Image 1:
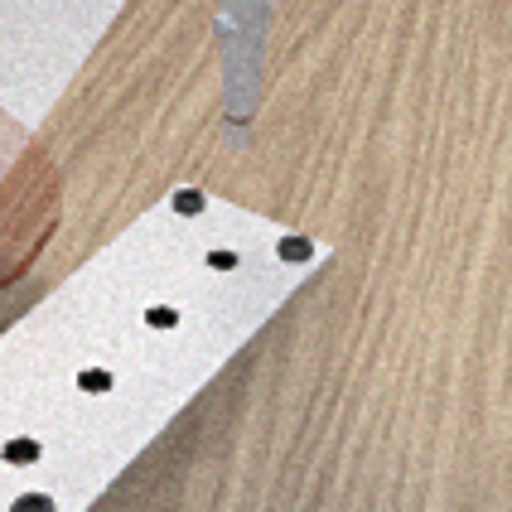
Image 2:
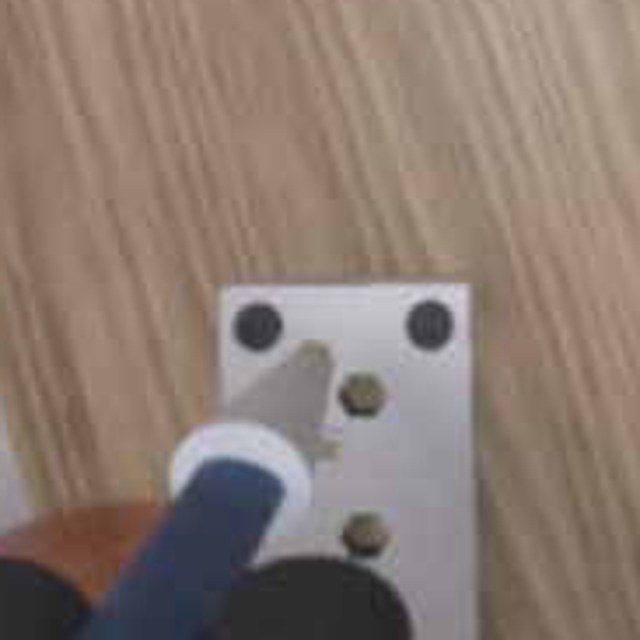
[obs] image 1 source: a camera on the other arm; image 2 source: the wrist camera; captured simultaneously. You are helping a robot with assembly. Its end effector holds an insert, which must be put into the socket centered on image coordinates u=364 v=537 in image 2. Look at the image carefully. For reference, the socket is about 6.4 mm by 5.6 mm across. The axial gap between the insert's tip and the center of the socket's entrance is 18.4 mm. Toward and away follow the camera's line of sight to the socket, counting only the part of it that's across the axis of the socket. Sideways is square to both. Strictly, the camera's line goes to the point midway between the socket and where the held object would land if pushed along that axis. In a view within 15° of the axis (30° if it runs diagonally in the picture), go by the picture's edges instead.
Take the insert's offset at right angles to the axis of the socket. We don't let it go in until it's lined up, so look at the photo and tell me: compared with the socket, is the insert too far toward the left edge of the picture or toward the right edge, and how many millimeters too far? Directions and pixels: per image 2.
Toward the left edge, 14.4 mm

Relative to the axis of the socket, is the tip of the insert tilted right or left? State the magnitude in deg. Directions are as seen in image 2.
0 deg

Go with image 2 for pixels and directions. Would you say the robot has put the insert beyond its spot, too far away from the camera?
No

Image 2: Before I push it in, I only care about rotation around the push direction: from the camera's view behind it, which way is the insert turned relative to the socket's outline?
Clockwise

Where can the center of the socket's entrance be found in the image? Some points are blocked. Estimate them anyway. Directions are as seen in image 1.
(162, 317)

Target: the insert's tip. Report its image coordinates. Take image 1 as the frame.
(237, 142)

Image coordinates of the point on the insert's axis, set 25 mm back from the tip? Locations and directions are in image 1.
(245, 13)

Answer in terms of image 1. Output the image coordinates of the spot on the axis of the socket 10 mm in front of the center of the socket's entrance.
(163, 271)

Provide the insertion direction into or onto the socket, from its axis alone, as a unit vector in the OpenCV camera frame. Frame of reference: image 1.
[-0.05, 0.74, 0.67]

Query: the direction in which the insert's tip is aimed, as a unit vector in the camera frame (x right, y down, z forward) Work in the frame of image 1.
[-0.05, 0.74, 0.67]

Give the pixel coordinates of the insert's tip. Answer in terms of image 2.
(313, 359)

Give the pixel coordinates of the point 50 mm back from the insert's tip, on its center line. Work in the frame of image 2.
(238, 486)

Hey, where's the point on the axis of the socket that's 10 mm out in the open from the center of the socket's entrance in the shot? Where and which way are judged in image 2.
(356, 564)

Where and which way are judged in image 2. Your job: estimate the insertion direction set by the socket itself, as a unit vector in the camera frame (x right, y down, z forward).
[0.05, 0.02, 1.00]

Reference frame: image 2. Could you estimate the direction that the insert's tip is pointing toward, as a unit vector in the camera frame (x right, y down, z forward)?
[0.04, 0.02, 1.00]

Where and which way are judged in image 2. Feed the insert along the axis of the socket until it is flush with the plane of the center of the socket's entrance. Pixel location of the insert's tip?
(332, 328)

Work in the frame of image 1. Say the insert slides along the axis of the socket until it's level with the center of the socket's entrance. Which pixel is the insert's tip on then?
(231, 226)

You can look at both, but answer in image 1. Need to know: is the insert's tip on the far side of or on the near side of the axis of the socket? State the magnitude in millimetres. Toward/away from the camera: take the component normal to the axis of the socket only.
far side, 25.1 mm
